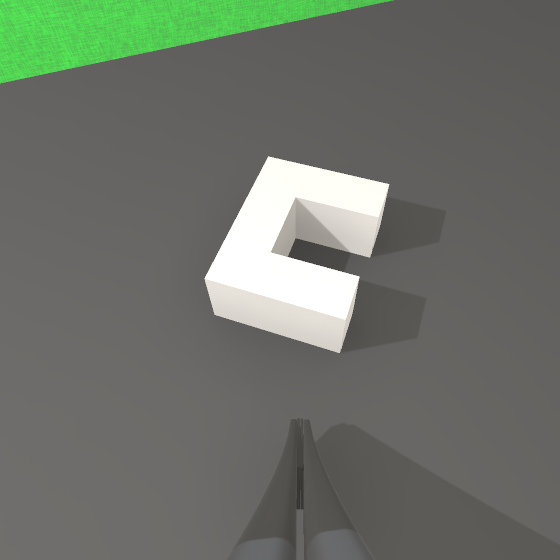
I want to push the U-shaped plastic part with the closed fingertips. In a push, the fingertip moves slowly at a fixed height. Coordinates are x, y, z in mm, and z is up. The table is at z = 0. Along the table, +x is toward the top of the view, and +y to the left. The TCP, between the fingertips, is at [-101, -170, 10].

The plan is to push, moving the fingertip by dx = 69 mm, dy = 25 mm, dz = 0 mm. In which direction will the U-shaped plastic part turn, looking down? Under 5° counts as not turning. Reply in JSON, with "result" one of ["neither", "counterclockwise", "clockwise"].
{"result": "clockwise"}

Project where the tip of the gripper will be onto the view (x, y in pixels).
[242, 285]

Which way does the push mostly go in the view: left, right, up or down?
up

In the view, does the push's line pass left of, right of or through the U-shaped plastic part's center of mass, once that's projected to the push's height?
Left of it

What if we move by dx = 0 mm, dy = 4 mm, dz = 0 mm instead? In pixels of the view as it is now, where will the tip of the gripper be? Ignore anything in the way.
[290, 436]
